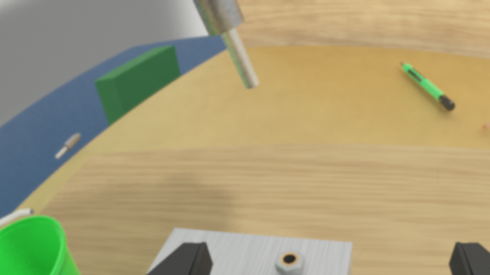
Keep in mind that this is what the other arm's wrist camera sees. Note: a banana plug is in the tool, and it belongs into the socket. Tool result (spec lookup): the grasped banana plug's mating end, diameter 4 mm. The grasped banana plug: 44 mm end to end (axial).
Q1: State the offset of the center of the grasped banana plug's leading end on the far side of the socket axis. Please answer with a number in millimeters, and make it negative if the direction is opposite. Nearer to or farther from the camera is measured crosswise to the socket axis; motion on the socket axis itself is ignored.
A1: +3
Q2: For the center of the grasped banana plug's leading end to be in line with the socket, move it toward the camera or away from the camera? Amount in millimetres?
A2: 3 mm toward
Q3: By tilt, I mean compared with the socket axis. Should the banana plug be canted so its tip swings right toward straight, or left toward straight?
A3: Left
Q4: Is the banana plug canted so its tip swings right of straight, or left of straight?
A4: Right
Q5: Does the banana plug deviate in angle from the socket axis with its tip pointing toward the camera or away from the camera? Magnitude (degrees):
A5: 7° away
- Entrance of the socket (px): (289, 258)
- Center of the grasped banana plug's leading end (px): (252, 86)
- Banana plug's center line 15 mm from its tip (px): (231, 37)
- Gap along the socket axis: 62 mm
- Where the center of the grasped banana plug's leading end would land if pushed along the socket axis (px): (282, 253)
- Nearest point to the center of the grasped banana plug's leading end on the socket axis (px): (261, 89)
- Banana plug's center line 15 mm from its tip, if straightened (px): (245, 31)
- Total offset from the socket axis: 4 mm
